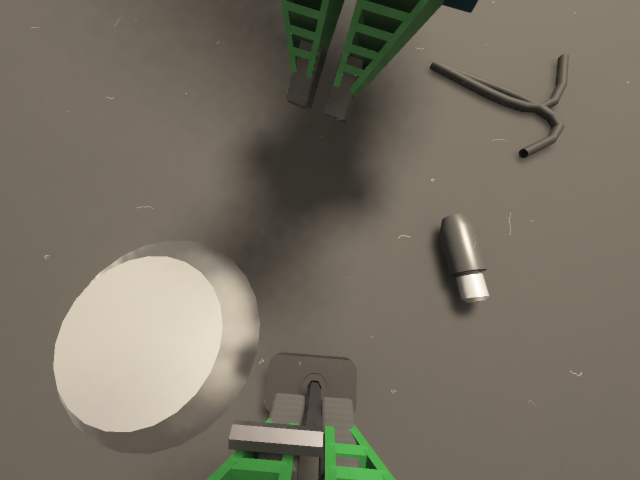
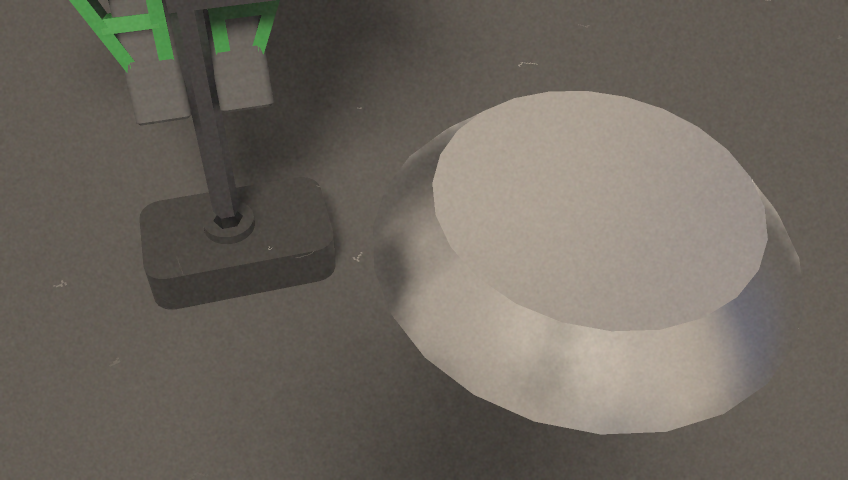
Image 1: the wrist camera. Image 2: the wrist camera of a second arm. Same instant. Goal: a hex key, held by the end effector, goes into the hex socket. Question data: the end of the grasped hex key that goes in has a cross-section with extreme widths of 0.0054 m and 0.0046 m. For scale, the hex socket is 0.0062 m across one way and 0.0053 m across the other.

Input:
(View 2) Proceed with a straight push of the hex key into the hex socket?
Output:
Yes. It's lined up and straight, so push it straight in.
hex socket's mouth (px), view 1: (314, 387)
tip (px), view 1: (314, 388)
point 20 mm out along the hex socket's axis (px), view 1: (313, 401)
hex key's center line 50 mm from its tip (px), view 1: (310, 440)
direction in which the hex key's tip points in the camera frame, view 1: [0.00, 0.32, 0.95]
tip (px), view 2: (226, 210)
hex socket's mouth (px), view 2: (228, 218)
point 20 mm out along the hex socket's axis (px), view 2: (213, 146)
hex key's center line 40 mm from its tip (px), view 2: (193, 48)
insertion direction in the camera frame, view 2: [-0.04, 0.67, 0.75]
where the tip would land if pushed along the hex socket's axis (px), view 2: (228, 219)
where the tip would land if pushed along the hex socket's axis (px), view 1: (314, 387)
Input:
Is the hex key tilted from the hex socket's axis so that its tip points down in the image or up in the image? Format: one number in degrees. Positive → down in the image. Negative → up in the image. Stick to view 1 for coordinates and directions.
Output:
0.0
